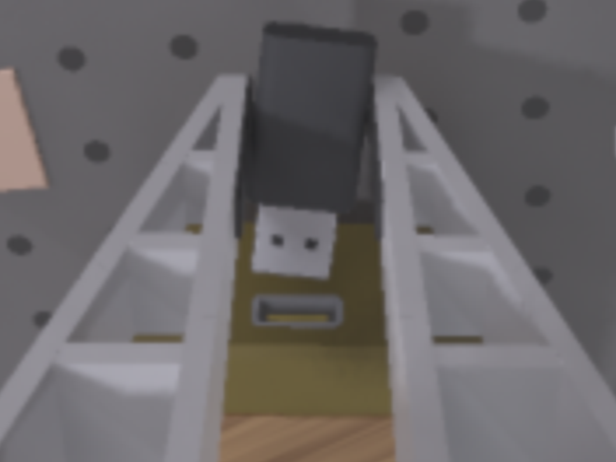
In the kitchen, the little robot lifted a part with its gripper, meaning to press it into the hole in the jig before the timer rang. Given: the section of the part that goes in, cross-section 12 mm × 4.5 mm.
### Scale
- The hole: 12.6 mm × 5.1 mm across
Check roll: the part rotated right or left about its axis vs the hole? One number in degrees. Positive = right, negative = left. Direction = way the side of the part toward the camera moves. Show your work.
Across its tip, its midline runs from x=252, y=265 to x=328, y=273
Matched to the hole, that would run from x=252, y=265 to x=328, y=273
So it's rolled about 0°
Final answer: 0

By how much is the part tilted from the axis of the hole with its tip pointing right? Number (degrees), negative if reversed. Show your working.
Tip at x=290, y=269
30 mm back along its center line: x=313, y=88
If it were straight, that would be at x=289, y=109
The difference has a component of 24.1 px right
At about 6.84 px/mm, that's 24.1 / 6.84 = 3.5 mm
Its tail end leans asin(3.5 / 30) = 7° that way, so its tip points left
Final answer: -7

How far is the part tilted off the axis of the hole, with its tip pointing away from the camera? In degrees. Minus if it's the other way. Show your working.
If it were straight, the part would be seen about 49° from end-on
It's seen about 63° from end-on
Its tail end leans 63 - 49 = 14° farther from the camera, so its tip points closer to the camera
Final answer: -14
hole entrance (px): x=297, y=310
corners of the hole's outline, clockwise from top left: x=258, y=299, x=336, y=300, x=336, y=322, x=257, y=321
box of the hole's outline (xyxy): [257, 299, 336, 322]
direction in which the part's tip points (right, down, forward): [-0.12, 0.95, 0.29]
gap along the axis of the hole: 9.0 mm
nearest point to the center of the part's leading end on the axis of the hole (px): x=297, y=268
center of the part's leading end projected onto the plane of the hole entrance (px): x=290, y=311
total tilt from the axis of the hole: 16°
